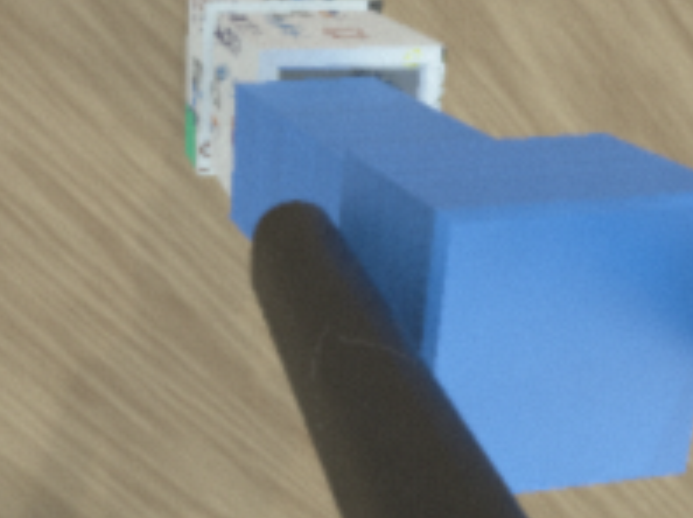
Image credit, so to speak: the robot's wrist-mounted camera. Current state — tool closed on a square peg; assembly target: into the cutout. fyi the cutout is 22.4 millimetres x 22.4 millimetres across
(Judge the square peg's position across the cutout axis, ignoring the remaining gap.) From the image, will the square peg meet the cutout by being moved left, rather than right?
No
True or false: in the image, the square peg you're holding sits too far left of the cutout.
True
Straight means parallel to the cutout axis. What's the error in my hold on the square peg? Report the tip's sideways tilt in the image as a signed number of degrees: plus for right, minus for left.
-6°
